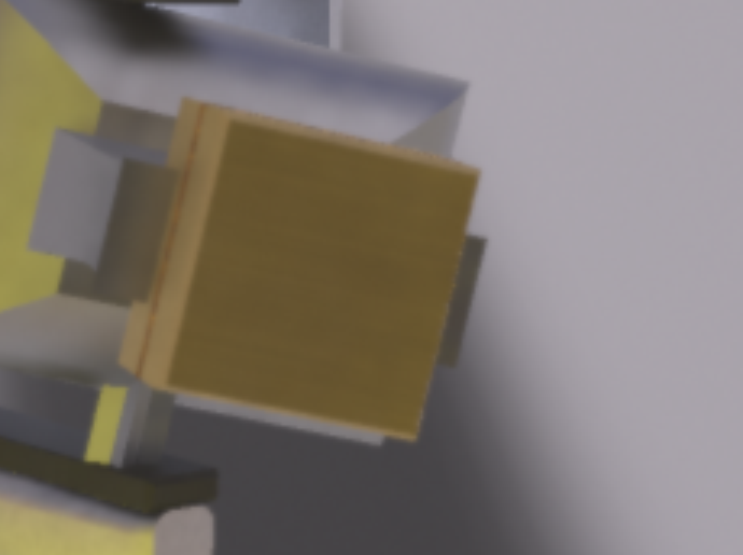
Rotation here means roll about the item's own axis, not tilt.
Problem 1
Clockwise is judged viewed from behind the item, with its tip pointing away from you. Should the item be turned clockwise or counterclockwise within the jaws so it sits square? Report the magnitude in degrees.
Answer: 11 degrees clockwise

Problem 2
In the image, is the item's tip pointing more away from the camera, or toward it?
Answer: toward
